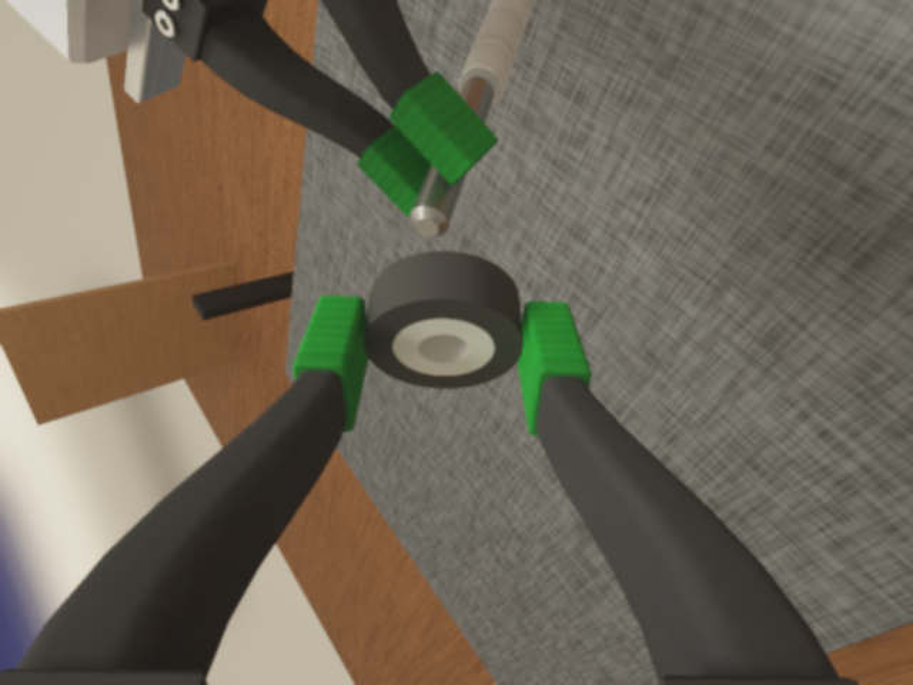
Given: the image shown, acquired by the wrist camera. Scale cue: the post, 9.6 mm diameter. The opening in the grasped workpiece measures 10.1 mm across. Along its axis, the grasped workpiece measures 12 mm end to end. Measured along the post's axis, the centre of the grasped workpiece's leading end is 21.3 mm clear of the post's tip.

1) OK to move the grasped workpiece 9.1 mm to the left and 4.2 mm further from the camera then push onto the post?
No. Tilt the grasped workpiece's back end 12.5° to the left and 4.5° further from the camera, pivoting on its leading end. Then make that move, and slide it straight on.
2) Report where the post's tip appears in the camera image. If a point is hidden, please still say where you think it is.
[426, 227]
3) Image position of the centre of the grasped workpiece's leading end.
[444, 300]
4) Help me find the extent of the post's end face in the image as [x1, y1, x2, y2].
[415, 218, 438, 236]
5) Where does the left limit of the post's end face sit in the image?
[415, 223]
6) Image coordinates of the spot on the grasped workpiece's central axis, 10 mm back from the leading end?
[443, 340]
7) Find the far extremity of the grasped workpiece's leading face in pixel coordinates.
[429, 341]
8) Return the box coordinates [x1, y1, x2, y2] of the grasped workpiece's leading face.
[370, 247, 519, 342]
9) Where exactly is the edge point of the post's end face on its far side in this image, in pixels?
[424, 235]
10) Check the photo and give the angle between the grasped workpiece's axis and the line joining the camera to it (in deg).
50.8°
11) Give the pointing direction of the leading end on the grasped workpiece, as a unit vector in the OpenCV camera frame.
[0.01, -0.82, 0.57]
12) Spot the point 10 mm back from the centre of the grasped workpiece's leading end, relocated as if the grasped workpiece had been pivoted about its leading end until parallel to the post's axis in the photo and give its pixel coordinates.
[432, 339]
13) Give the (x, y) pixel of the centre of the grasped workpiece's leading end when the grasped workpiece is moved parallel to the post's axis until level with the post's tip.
[467, 229]
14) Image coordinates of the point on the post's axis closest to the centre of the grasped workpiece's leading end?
[400, 297]
